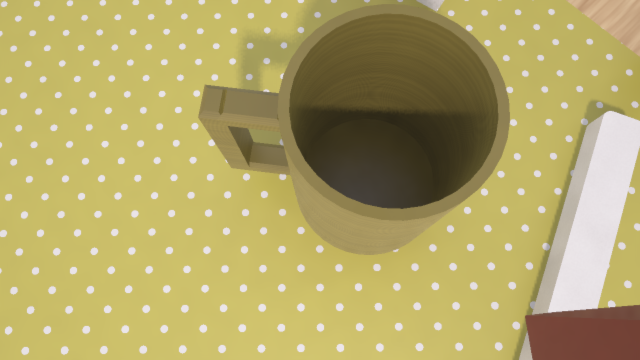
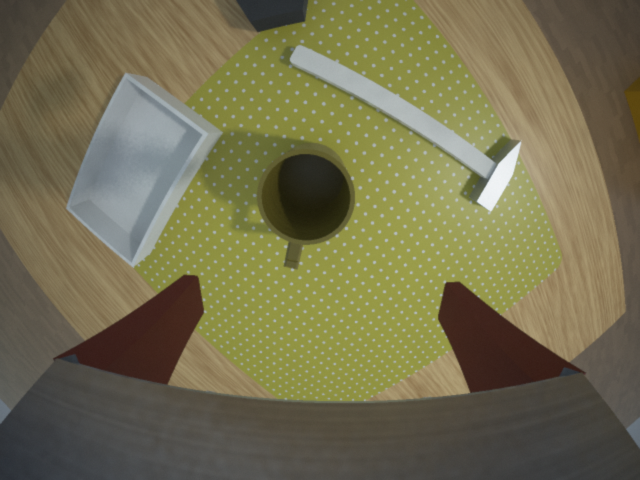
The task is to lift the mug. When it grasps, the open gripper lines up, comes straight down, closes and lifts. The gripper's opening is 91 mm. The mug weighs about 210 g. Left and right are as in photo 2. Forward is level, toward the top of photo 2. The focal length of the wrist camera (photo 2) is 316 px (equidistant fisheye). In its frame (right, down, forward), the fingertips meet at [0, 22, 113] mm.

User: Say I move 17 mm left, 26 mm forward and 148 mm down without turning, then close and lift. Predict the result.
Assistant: It's held firmly, and lifts cleanly.
